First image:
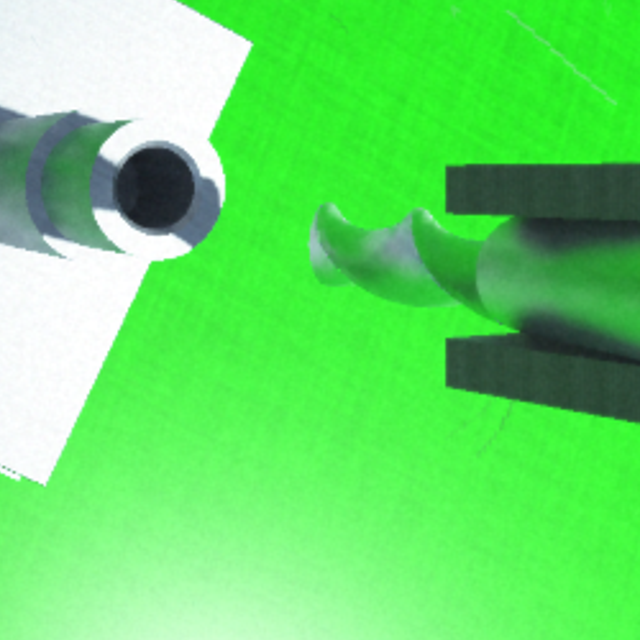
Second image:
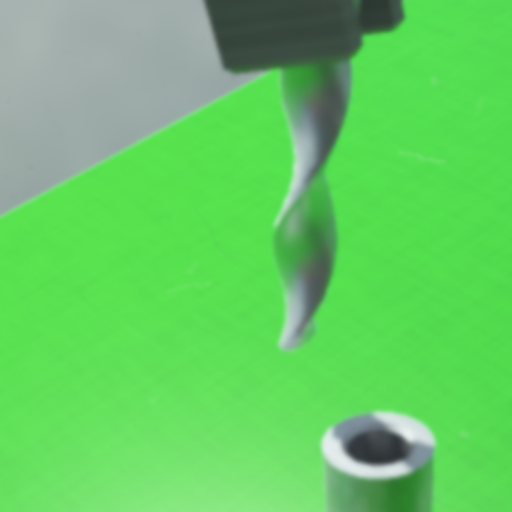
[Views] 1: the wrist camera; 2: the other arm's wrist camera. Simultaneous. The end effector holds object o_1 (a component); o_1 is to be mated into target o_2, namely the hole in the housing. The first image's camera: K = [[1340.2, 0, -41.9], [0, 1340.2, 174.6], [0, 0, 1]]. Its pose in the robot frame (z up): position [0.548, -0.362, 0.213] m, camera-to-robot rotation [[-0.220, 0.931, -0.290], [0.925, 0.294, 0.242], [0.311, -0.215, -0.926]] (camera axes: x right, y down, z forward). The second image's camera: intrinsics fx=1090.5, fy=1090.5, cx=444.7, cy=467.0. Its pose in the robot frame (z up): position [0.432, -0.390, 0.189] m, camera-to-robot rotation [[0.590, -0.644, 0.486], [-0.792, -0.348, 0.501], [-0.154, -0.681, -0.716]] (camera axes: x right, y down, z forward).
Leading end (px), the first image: [327, 244]
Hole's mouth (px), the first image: [157, 188]
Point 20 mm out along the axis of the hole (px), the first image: [232, 190]
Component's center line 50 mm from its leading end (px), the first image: [596, 282]
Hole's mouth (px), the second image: [378, 443]
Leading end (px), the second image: [298, 335]
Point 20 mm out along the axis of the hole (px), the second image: [376, 316]
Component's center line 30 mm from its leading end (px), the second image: [312, 132]
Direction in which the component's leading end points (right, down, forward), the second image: [-0.14, 0.76, 0.63]
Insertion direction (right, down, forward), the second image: [-0.03, 0.80, 0.60]
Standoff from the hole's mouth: 10.9 mm
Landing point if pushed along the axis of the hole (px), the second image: [302, 400]
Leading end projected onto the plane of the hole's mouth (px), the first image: [280, 238]
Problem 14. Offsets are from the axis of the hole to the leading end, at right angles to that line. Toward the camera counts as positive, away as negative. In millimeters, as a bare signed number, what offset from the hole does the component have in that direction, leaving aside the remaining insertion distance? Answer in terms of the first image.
-15.0
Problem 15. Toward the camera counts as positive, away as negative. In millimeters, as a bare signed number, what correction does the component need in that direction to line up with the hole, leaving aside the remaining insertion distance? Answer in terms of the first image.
15.0
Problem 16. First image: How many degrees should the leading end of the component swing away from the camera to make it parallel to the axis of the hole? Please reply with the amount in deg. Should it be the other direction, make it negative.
-7
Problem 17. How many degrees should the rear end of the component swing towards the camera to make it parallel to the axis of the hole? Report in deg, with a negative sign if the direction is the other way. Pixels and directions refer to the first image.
-7
